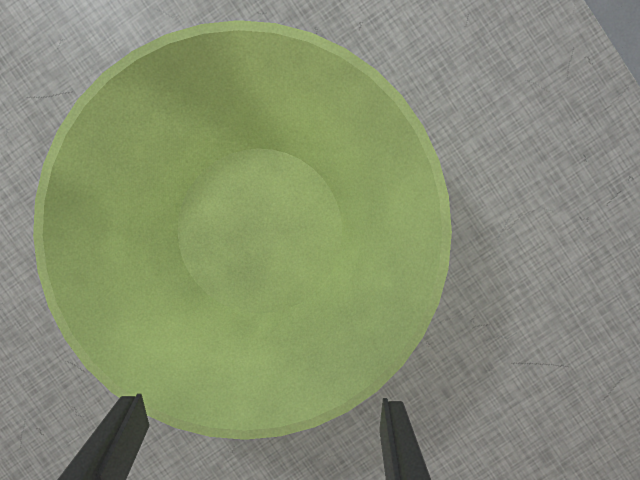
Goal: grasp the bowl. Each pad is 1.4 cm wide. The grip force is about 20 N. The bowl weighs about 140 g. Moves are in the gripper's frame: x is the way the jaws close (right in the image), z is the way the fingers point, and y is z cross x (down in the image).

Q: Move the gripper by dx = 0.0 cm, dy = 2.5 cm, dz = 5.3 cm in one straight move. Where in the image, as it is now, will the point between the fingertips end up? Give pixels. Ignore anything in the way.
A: [282, 352]

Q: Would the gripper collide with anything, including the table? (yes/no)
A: yes

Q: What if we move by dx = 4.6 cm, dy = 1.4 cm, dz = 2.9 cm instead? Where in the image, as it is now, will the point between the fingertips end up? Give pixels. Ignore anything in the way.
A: [397, 376]

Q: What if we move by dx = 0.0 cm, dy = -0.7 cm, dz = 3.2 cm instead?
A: [274, 324]
